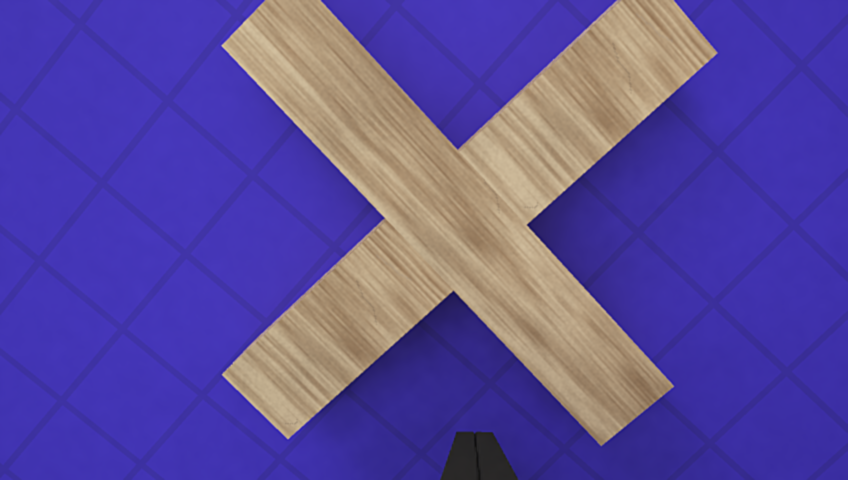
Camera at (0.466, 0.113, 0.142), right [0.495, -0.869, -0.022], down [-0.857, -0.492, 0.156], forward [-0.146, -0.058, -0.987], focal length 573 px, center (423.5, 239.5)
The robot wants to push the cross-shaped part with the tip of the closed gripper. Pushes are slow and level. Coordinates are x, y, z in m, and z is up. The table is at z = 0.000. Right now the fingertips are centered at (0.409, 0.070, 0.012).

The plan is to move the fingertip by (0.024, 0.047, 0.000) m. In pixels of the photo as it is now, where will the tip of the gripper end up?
(350, 261)

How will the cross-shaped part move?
It slides, and turns clockwise by about 20° (seen from above).

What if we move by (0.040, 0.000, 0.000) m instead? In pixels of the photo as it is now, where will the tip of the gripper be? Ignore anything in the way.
(561, 303)
